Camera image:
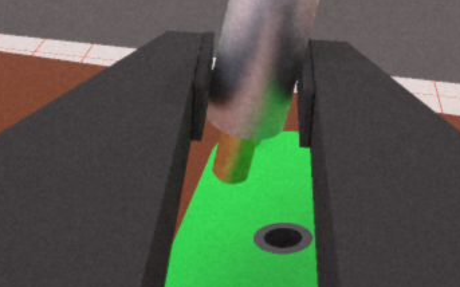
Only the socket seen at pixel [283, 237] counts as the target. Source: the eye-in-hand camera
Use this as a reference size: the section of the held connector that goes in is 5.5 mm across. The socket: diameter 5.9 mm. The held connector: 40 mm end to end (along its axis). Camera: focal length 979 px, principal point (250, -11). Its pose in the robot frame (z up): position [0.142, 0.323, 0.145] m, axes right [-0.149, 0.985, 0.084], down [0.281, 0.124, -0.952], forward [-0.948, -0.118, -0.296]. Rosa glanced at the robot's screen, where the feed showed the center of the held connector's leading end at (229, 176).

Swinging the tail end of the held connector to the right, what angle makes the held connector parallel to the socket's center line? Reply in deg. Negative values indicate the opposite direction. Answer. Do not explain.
-13.9

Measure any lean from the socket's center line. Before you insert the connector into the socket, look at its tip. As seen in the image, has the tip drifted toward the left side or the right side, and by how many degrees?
The left side, 13.9 degrees

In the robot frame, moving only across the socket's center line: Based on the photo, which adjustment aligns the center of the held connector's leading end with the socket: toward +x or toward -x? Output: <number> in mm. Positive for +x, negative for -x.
-3.5

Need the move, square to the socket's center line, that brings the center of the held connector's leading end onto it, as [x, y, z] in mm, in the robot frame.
[-3.5, 7.4, 0.9]

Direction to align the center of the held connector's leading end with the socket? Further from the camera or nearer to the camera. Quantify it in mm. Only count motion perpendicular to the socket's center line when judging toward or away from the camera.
Further, 2.3 mm

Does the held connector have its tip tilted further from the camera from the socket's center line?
Yes

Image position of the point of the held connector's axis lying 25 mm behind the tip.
(265, 31)

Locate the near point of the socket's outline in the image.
(283, 248)

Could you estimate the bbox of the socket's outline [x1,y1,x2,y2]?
[263, 228, 302, 248]

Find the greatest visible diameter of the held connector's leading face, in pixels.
26 px

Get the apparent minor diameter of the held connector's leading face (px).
16 px

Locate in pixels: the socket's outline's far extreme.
(282, 228)

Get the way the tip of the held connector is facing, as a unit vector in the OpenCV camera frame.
[-0.21, 0.88, 0.43]

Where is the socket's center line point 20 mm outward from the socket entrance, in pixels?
(280, 118)

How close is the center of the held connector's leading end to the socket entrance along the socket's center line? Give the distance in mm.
12.0 mm

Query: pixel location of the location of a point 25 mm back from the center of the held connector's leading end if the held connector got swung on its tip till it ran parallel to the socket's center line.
(222, 15)

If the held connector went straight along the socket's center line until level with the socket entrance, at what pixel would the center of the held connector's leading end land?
(231, 247)
